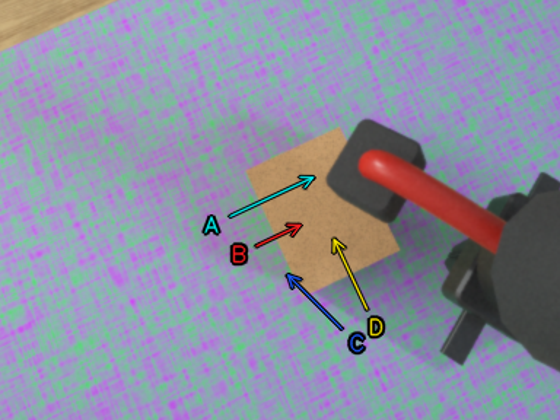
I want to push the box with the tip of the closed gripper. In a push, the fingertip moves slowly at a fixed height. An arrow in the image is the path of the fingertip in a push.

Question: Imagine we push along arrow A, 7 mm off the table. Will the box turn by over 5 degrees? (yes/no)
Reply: yes
